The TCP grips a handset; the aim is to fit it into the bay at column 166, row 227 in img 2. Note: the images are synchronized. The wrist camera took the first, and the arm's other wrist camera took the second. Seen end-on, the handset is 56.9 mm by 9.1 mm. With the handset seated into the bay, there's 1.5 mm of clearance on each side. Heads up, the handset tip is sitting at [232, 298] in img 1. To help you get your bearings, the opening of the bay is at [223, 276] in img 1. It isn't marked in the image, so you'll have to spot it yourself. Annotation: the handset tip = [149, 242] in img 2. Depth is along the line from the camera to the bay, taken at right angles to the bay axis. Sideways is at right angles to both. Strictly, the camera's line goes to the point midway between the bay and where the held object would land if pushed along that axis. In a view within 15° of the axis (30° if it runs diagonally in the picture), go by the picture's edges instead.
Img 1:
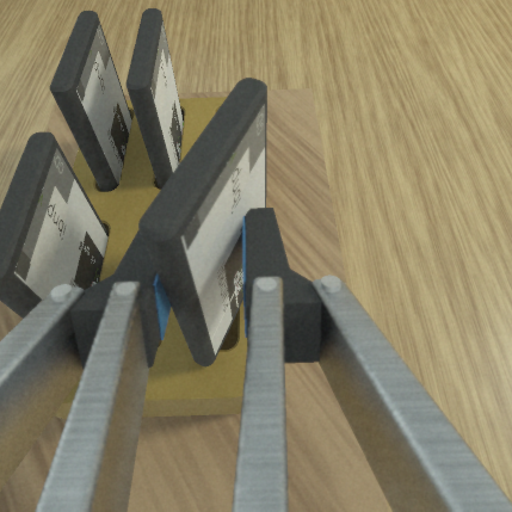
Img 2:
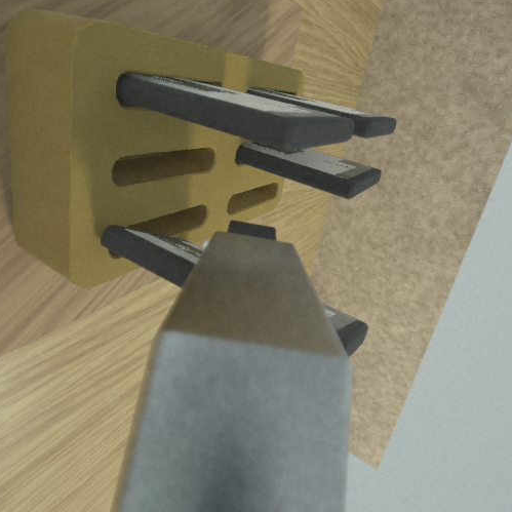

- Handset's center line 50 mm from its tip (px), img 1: [224, 238]
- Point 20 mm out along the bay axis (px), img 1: [219, 256]
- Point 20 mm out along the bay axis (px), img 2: [199, 243]
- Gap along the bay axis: 0.8 mm
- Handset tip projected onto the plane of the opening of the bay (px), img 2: [148, 241]
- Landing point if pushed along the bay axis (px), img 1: [232, 299]
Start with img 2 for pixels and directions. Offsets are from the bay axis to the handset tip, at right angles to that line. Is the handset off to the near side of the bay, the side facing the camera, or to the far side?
near
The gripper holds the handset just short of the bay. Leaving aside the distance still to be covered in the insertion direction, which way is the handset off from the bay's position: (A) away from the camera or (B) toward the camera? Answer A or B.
B
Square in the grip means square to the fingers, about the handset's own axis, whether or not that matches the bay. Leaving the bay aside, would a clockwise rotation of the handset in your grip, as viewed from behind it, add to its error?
Yes
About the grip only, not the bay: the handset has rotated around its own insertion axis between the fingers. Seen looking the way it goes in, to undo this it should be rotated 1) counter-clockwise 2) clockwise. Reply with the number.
1
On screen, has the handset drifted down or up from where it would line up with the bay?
Down
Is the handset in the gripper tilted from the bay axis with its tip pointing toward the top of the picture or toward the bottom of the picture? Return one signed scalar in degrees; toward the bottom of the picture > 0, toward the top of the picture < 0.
+1
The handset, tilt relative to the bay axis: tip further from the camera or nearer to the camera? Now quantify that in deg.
Nearer, 1 degree
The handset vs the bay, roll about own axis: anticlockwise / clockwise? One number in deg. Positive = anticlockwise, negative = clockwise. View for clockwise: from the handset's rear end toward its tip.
-26
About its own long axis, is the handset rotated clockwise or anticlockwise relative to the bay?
Clockwise
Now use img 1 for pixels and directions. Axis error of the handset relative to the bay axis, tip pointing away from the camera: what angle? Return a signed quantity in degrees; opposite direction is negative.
-2
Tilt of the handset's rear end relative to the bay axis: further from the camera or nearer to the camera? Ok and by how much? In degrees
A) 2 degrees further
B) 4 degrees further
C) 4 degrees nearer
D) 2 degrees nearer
A
